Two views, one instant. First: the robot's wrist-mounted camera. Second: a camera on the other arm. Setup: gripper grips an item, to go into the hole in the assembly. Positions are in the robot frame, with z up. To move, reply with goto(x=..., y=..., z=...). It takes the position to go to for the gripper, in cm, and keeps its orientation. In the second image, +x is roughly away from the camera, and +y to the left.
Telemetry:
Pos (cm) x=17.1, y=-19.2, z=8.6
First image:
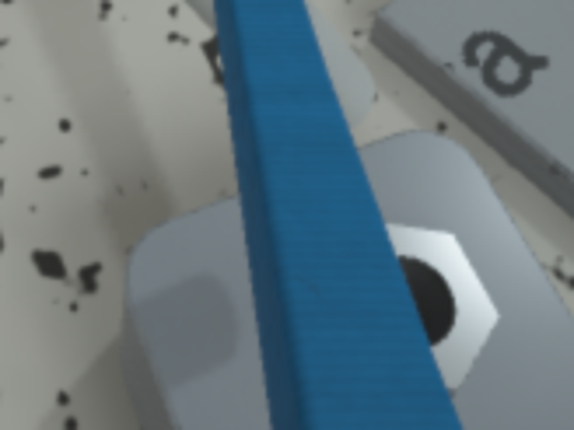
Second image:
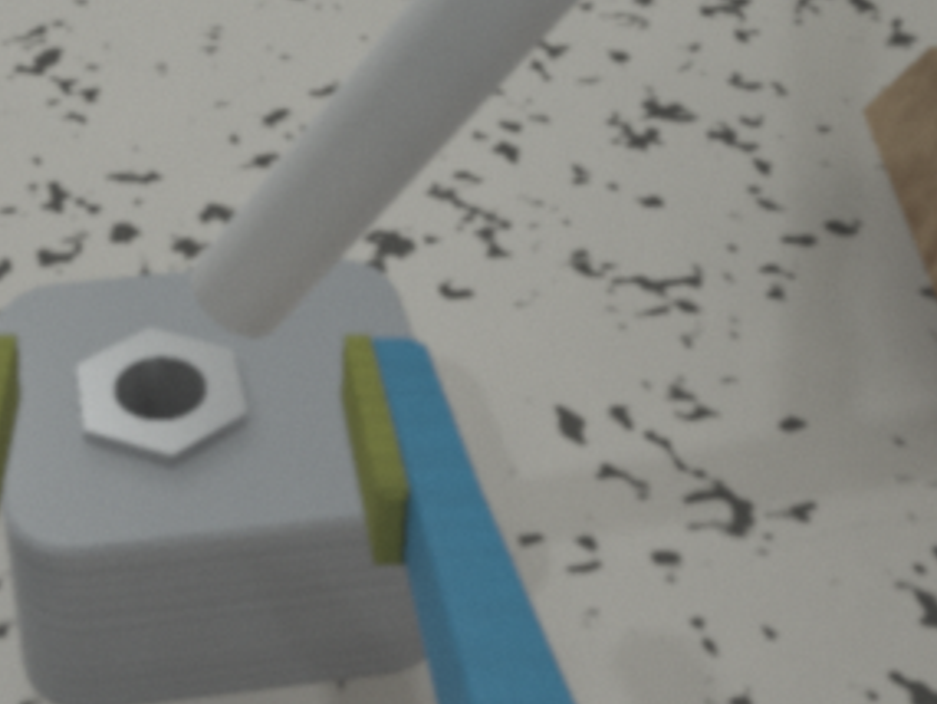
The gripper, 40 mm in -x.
goto(x=13.1, y=-19.2, z=8.6)

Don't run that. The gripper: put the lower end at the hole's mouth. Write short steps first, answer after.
Now at x=17.1, y=-19.2, z=8.6
Move by x=1.4, y=0.5, z=-2.2
x: 17.1 + 1.4 = 18.5
y: -19.2 + 0.5 = -18.7
z: 8.6 - 2.2 = 6.4
Answer: goto(x=18.5, y=-18.7, z=6.4)
